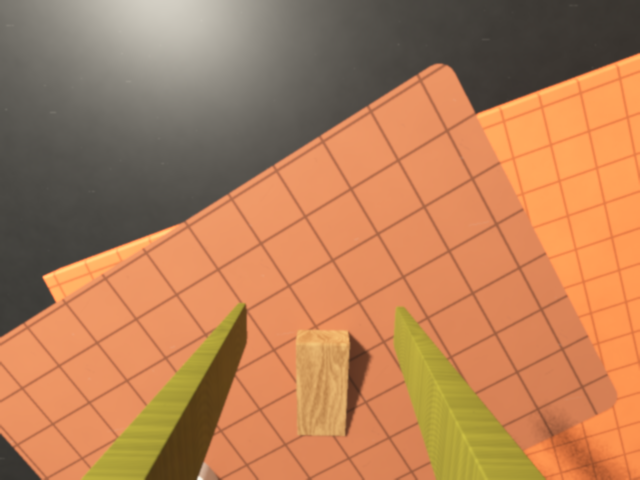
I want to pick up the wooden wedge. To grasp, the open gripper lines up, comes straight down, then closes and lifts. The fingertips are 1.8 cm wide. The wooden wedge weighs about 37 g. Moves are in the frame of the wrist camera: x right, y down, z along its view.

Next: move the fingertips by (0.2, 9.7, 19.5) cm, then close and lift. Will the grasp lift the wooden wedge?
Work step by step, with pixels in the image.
Open fingertips: (288, 386) and (356, 388)
Their height above the table: 0.4 cm
Way in: clear.
The fingers overlap it by 1.1 cm from their tips.
Width at the pads: 4.3 cm
Once gripped, the pads press on it head-on.
Weight: about 37 g
Center of mass: (322, 374), 1.5 cm horizontally from the middle of where it's gripped
The pads can hold that.
Answer: Yes
